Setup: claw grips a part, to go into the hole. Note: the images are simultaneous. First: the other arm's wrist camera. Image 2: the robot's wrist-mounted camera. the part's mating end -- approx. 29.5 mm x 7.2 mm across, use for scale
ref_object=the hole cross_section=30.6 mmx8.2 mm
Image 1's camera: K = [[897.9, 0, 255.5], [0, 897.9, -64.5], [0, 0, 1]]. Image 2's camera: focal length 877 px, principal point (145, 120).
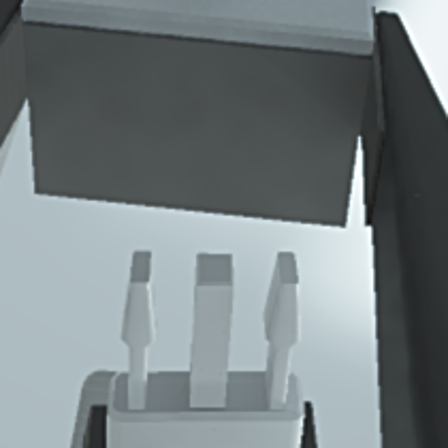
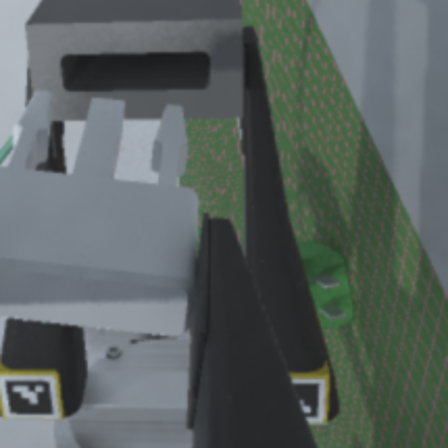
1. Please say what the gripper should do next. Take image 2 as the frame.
Swing the part's tail end 5.1° toward the viewer, pivoting on its leading end. Roll it 8.2° anticlockwise, as seen from its tail end. Shift the part 3.0 mm to the right and 0.9 mm toward the viewer. Then push it straight in.
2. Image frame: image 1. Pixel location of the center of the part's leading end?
(215, 267)
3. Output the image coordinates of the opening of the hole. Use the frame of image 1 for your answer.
(199, 158)
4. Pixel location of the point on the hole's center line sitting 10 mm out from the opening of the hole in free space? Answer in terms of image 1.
(197, 208)
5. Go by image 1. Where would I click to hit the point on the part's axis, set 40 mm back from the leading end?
(203, 442)
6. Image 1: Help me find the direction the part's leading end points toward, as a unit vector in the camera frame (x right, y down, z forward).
[0.07, -0.92, -0.38]
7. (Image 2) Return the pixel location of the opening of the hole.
(135, 71)
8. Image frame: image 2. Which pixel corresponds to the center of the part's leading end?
(107, 115)
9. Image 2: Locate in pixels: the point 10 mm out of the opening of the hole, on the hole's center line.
(131, 90)
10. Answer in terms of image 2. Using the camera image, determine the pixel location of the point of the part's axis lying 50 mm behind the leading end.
(67, 297)
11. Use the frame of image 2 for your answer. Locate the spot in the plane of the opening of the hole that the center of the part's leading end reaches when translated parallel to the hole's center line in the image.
(120, 72)
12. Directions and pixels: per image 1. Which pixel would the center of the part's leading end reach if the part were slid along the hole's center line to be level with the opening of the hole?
(221, 161)
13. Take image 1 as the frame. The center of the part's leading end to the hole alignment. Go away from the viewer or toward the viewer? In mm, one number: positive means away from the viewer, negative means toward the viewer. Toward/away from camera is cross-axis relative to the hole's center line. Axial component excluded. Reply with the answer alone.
0.3
